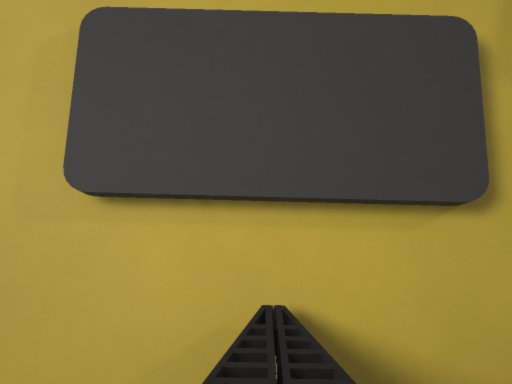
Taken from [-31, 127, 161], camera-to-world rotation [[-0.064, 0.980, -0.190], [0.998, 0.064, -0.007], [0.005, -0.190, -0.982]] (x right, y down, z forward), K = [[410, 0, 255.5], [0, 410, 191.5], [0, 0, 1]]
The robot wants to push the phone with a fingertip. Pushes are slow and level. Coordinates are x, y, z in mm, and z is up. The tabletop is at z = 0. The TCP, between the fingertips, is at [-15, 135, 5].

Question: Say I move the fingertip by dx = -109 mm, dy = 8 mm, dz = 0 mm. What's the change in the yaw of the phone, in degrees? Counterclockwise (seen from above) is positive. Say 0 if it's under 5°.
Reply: 22

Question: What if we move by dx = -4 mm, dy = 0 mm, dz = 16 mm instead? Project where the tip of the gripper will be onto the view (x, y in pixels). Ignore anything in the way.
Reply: [275, 311]
